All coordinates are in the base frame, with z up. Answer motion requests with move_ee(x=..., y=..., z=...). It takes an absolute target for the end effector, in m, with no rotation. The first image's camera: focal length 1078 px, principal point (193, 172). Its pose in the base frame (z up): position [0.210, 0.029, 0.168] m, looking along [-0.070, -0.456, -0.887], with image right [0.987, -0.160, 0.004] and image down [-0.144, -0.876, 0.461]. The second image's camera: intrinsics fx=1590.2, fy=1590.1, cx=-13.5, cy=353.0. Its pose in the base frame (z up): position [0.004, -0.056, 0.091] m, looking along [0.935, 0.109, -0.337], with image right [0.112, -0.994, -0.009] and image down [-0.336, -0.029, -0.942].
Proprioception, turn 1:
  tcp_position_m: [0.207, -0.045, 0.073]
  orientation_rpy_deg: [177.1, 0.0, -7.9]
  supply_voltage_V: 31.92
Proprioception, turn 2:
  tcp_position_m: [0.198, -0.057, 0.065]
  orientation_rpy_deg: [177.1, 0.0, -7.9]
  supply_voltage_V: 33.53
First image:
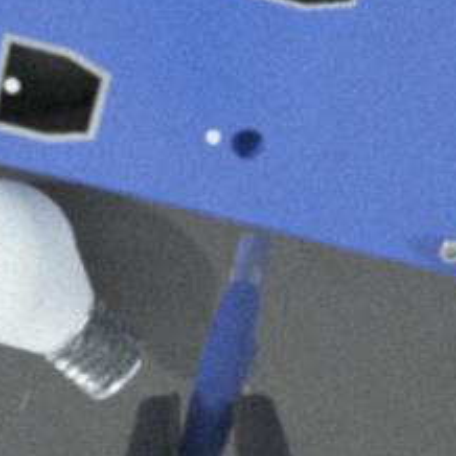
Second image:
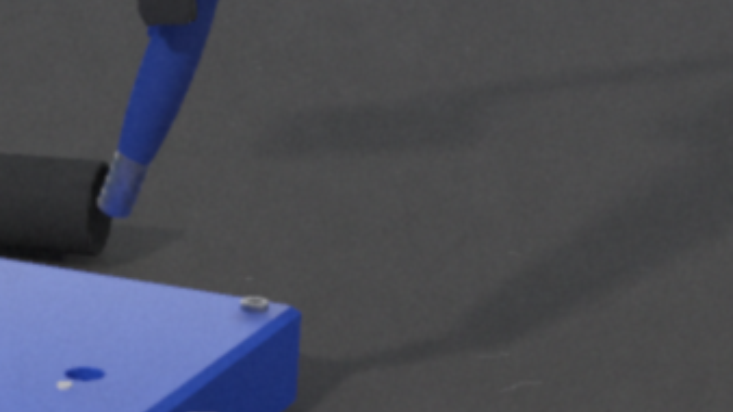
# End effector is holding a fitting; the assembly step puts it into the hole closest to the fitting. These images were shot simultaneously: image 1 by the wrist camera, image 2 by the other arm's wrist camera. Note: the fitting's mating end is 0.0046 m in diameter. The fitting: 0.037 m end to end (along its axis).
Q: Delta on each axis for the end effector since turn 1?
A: [-0.009, -0.012, -0.008]
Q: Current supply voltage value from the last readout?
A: 33.53 V
